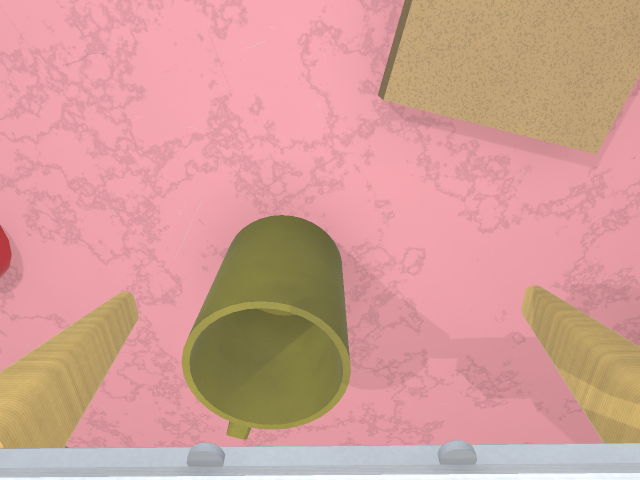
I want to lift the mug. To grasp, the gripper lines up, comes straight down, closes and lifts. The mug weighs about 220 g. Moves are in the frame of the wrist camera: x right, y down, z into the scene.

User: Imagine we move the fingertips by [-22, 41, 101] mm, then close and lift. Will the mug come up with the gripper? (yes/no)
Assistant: yes
